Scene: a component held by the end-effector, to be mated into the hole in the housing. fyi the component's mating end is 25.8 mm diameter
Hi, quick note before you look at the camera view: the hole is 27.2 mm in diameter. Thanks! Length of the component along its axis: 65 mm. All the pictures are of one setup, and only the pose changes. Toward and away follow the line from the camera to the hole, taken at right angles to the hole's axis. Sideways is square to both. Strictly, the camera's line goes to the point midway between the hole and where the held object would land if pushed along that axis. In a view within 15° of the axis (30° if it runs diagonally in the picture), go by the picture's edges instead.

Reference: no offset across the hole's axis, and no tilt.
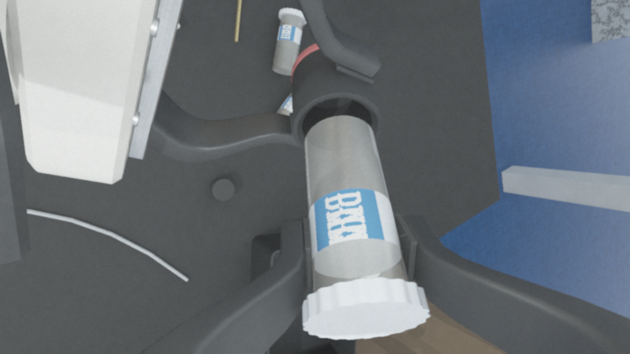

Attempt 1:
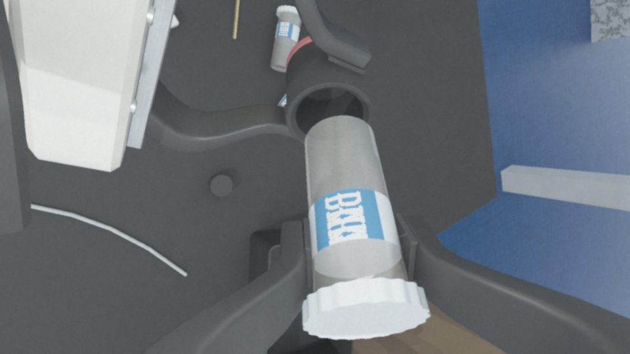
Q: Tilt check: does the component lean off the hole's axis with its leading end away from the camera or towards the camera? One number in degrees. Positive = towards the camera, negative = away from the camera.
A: 0
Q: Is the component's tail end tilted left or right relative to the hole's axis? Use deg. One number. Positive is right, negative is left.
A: 0
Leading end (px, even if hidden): (339, 140)

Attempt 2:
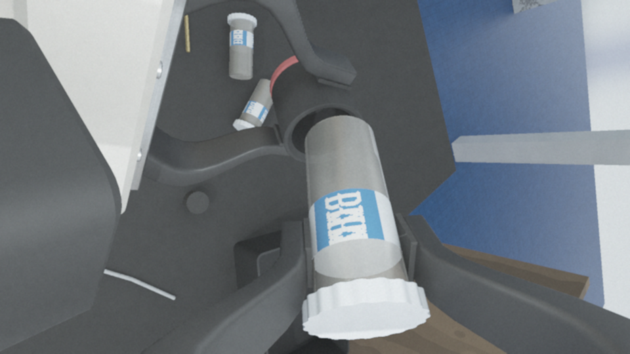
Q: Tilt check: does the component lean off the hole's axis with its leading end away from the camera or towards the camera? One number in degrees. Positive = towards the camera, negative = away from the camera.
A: -4
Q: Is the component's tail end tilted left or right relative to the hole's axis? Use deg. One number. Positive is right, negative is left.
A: -10
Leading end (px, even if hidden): (339, 140)

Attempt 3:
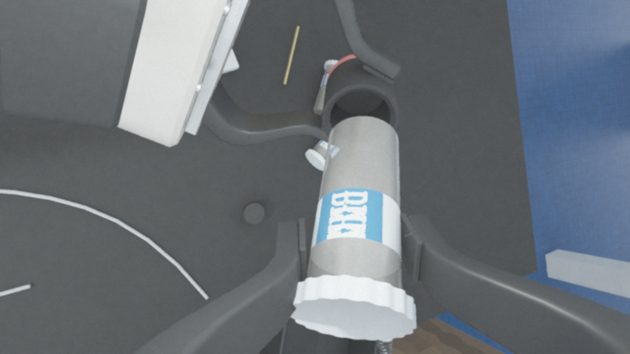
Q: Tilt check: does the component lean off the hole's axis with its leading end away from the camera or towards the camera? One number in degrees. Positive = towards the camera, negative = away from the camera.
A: 10
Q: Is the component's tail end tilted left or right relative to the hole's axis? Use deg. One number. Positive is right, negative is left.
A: -4
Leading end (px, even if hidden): (363, 140)

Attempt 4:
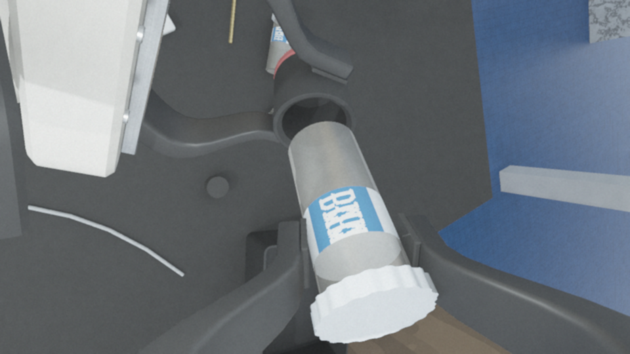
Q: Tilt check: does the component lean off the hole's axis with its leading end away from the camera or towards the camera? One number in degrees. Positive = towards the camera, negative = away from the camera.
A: -4
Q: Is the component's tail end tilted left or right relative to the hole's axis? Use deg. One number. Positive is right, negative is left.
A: 8
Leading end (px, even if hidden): (321, 147)

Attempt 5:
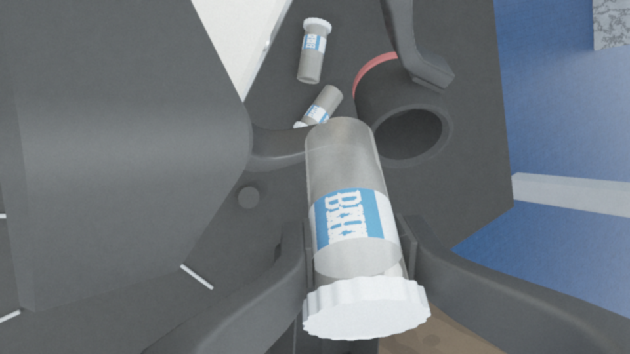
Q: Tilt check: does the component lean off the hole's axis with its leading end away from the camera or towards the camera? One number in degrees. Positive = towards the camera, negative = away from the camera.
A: 0
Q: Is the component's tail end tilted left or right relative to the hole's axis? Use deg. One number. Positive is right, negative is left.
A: 0
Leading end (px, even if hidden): (338, 141)

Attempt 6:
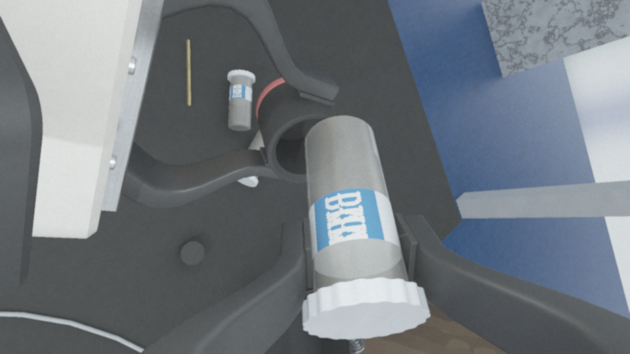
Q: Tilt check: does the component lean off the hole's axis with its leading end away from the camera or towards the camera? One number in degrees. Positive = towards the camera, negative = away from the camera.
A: 5
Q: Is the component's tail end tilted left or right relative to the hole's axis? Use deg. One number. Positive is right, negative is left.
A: -14
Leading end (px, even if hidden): (339, 140)

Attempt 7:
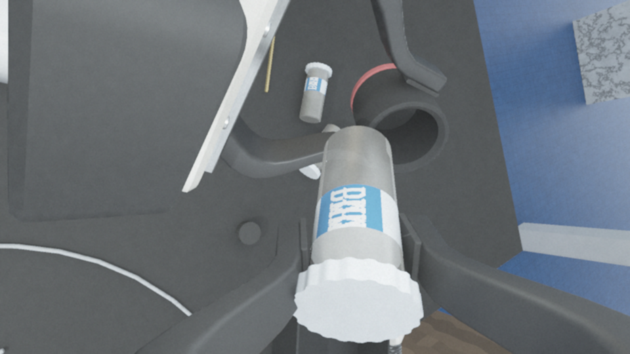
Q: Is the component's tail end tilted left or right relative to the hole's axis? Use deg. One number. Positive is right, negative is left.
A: -8
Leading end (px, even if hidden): (357, 152)
